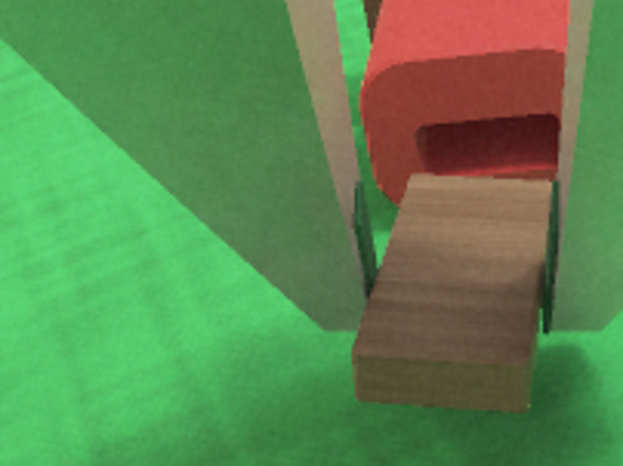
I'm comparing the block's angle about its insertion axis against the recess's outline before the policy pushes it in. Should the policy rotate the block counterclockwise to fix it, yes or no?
Yes.
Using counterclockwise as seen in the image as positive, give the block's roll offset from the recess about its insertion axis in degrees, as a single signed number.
-7
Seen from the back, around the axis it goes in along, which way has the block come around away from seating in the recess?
Clockwise
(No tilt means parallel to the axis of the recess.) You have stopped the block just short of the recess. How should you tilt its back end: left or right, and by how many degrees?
Right, 5°
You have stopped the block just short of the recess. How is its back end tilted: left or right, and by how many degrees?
Left, 5°
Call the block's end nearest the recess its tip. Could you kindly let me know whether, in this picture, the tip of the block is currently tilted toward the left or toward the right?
The tip is tilted toward the right.
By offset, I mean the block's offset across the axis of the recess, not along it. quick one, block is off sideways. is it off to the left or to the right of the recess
to the left
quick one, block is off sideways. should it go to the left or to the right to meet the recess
to the right
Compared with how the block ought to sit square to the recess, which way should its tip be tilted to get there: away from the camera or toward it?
Toward it
